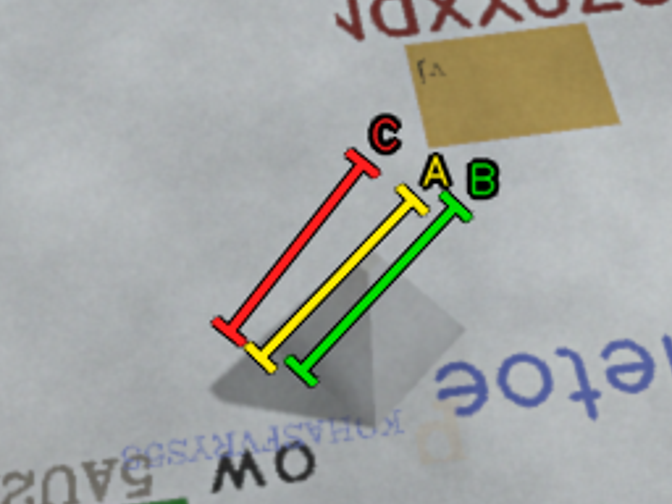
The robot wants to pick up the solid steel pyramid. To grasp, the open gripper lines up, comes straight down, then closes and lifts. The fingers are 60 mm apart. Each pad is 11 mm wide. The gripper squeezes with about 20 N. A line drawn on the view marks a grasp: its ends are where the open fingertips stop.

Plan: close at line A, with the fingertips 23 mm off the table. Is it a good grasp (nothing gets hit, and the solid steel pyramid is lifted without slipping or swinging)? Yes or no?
Yes
